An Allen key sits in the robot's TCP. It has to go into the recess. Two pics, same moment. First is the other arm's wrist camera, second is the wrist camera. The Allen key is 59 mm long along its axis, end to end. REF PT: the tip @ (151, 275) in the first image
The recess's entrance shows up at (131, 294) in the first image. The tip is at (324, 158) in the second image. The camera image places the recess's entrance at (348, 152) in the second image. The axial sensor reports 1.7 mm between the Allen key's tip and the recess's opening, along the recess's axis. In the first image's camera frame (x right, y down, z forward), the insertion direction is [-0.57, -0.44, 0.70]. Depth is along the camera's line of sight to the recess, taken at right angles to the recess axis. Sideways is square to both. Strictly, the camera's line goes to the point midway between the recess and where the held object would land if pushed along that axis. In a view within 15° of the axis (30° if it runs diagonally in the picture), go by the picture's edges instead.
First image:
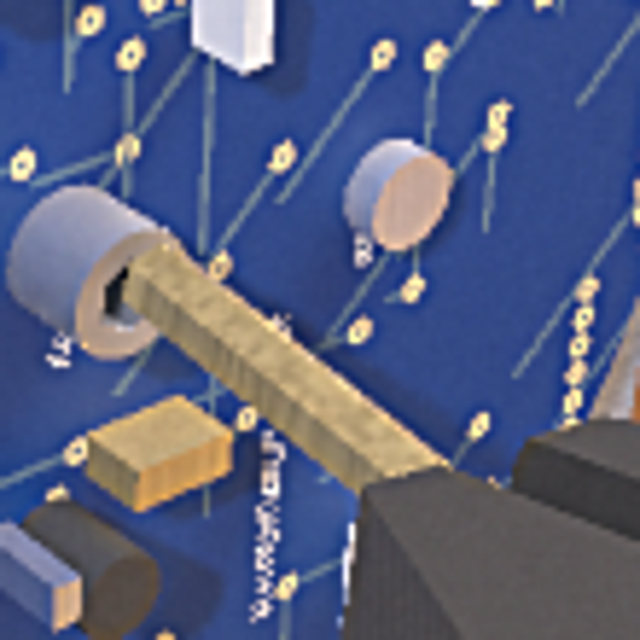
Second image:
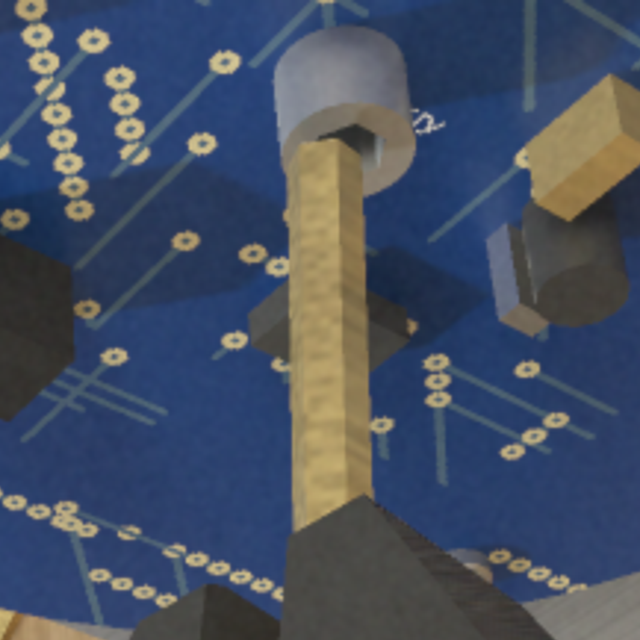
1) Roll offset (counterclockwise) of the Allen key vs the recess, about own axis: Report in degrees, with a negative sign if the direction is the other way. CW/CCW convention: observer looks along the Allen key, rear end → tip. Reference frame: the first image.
-8
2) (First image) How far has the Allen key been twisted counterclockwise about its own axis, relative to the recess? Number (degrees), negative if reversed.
-8
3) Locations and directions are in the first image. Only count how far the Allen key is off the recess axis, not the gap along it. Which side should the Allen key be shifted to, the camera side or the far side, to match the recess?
The far side, 1 mm.
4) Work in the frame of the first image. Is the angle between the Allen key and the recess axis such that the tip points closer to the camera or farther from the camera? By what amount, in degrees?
Farther, 4 degrees
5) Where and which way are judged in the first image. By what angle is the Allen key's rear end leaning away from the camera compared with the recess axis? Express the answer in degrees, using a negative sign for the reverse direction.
-4
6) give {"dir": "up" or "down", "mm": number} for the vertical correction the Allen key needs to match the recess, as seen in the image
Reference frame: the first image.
{"dir": "down", "mm": 2}
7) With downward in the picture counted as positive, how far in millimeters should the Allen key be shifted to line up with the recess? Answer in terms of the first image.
+2 mm
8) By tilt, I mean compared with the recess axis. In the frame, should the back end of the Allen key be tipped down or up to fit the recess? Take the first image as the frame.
up
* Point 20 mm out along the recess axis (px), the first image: (366, 451)
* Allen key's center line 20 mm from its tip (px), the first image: (361, 445)
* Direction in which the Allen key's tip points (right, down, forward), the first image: [-0.48, -0.47, 0.74]
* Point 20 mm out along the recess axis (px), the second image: (379, 407)
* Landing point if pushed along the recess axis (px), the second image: (321, 138)
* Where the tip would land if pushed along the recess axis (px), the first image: (132, 263)
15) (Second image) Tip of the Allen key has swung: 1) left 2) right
2
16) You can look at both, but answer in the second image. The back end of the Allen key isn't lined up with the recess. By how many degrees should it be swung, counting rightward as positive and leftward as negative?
+4°
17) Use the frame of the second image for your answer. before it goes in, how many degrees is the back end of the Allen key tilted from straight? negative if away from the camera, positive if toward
-4°
